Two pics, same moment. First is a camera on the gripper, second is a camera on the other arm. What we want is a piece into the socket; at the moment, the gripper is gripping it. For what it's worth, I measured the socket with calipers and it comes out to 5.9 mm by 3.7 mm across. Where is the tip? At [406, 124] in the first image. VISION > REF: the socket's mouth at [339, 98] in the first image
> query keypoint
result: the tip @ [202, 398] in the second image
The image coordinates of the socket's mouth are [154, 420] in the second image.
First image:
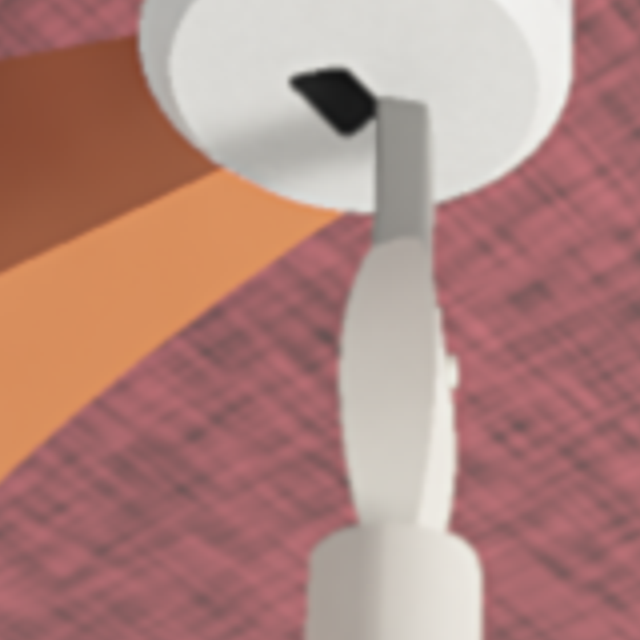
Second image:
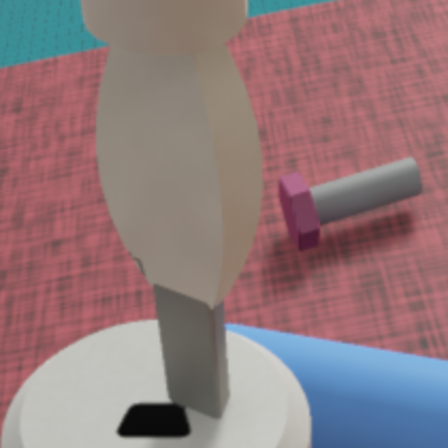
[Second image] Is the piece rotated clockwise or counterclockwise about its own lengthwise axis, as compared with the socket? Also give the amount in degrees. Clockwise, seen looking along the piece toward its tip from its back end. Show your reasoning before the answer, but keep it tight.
Across its tip, its midline runs from [176, 388] to [229, 409]
Matched to the socket, that would run from [171, 398] to [233, 398]
So it's rolled about 29° clockwise
Answer: 29 degrees clockwise
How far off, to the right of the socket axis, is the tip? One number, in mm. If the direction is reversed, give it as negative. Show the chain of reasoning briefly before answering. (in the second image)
Tip at [202, 398], socket at [154, 420]
Gap along the axis ≈ 0.2 mm
Pushed straight in, it lands at [202, 400]
Its miss has a component of 50.1 px right
Scale that way ≈ 12.18 px/mm
Offset = 50.1 / 12.18 = 4.1 mm
Answer: 4.1
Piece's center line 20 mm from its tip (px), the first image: [399, 389]
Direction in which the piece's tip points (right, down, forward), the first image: [-0.03, -0.88, 0.48]
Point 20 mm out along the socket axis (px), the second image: [123, 212]
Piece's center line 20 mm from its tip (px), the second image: [182, 190]
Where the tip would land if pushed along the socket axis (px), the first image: [406, 122]
